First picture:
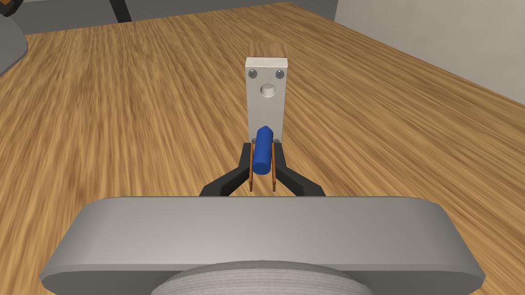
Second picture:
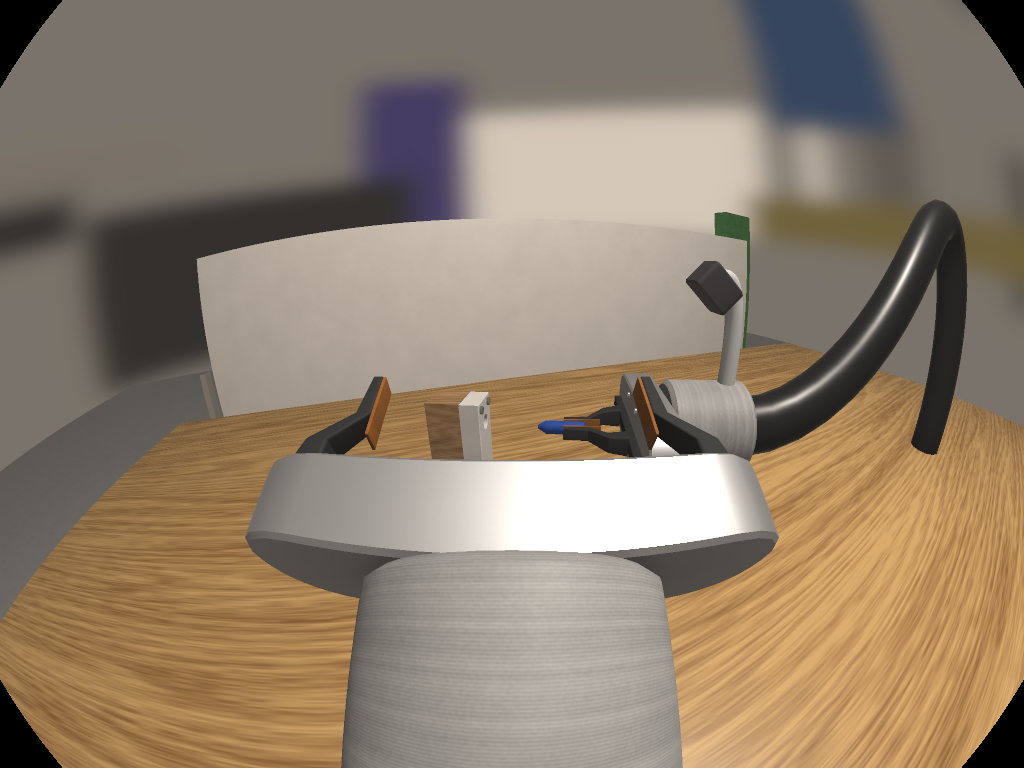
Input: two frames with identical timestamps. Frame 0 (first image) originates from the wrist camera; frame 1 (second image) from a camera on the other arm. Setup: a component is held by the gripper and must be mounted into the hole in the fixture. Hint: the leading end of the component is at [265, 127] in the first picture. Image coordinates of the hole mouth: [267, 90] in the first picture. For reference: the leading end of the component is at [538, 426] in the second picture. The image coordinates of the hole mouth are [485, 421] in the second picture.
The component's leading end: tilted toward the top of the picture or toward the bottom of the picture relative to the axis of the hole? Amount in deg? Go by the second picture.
up, 1 degree
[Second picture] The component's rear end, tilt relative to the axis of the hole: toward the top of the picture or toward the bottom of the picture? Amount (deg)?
down, 1 degree
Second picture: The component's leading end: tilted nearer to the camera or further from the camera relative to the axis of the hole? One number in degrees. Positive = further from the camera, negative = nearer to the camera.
2
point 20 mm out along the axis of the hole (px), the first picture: [267, 105]
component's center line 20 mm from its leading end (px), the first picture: [263, 148]
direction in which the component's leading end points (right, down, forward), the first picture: [0.08, -0.70, 0.71]
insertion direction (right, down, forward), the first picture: [0.04, -0.70, 0.71]
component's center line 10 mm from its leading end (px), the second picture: [551, 427]
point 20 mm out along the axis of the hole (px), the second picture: [510, 422]
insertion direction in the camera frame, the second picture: [-0.98, -0.02, 0.20]
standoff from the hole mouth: 41.5 mm
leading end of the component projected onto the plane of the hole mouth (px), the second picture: [485, 424]
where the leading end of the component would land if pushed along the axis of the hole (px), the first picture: [267, 93]
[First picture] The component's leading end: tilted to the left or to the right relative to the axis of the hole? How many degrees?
right, 3 degrees
